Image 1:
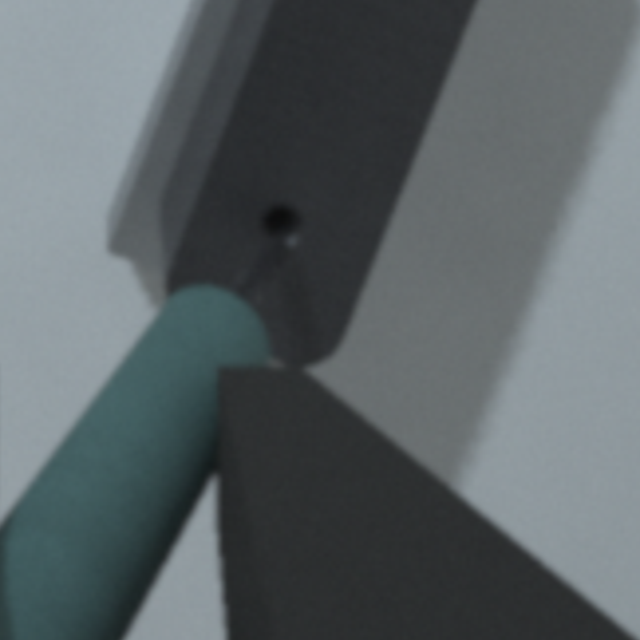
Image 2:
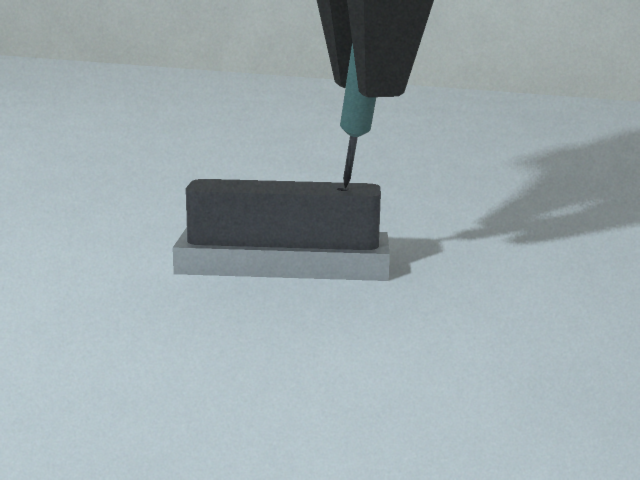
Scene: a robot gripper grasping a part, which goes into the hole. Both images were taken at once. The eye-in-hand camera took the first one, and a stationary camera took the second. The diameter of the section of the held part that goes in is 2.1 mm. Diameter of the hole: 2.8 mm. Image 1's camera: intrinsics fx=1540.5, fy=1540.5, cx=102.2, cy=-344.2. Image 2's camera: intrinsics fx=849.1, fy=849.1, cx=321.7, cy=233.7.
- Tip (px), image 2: [345, 188]
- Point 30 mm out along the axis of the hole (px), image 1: [336, 430]
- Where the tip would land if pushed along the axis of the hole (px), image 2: [345, 189]
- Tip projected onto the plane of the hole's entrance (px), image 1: [283, 233]
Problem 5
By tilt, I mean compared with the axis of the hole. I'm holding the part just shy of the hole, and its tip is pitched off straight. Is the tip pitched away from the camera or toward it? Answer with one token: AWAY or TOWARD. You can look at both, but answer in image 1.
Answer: AWAY
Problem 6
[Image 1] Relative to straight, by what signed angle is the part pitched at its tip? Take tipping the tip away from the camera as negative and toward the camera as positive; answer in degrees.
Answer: -6°
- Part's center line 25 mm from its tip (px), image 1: [187, 383]
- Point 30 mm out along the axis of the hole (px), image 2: [345, 80]
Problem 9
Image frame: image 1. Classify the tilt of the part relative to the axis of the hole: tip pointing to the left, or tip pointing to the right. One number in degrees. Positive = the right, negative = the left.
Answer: +20
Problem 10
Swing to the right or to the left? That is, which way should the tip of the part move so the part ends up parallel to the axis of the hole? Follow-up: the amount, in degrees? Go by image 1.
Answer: 20 degrees left
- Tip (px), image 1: [283, 234]
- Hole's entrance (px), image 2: [343, 189]
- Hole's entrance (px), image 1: [281, 225]
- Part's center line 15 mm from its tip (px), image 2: [352, 142]
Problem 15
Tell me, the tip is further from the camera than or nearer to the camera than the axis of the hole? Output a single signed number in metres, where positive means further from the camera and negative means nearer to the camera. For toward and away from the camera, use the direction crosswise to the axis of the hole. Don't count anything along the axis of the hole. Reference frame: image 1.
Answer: +0.0007
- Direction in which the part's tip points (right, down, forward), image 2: [-0.12, 0.80, 0.59]
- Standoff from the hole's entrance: 0.0002 m
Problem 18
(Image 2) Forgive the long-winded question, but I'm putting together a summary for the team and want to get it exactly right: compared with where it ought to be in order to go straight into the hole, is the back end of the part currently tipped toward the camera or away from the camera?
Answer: Toward
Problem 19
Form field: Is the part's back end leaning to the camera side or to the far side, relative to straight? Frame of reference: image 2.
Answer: The back end leans 19° to the camera side.
